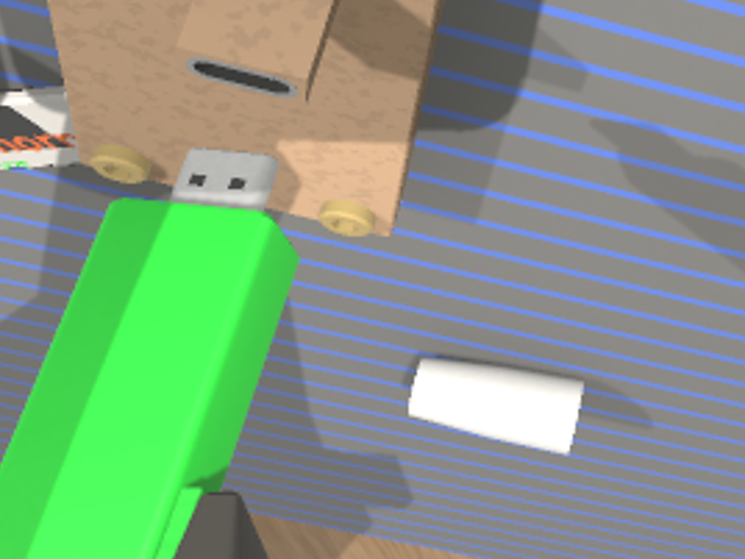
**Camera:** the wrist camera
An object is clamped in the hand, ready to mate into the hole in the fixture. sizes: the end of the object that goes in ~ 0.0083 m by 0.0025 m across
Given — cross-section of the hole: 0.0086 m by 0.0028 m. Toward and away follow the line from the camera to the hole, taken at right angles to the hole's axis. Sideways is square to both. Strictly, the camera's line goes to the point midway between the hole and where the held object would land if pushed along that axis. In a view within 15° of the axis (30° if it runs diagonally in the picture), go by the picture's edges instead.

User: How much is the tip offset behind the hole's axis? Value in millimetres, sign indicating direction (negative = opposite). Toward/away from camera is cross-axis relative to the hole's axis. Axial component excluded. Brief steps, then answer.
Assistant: Tip at (234, 156), hole at (242, 77)
Gap along the axis ≈ 8.2 mm
Pushed straight in, it lands at (262, 76)
Its miss has a component of 7.4 px toward the viewer
Scale that way ≈ 4.77 px/mm
Offset = 7.4 / 4.77 = 1.6 mm
So: -1.6
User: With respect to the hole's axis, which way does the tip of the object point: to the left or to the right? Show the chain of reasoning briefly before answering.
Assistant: Tip at (234, 156)
30 mm back along its center line: (110, 483)
If it were straight, that would be at (120, 490)
The difference has a component of 11.7 px to the left
At about 13.47 px/mm, that's 11.7 / 13.47 = 0.9 mm
Its back end leans asin(0.9 / 30) = 2° that way, so its tip points to the right
So: Right
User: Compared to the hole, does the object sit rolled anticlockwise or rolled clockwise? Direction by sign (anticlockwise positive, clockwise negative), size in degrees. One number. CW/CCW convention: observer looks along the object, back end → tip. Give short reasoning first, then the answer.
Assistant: Across its tip, its midline runs from (190, 152) to (279, 160)
Matched to the hole, that would run from (187, 144) to (281, 169)
So it's rolled about 21° anticlockwise
So: +21
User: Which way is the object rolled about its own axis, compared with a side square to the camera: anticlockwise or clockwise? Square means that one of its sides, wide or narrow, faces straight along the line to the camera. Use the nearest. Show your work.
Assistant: Across its tip, its midline runs from (190, 152) to (279, 160)
Square to the camera, that would run from (187, 141) to (281, 171)
So it's rolled about 29° anticlockwise
So: Anticlockwise
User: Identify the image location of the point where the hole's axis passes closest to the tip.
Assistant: (214, 157)
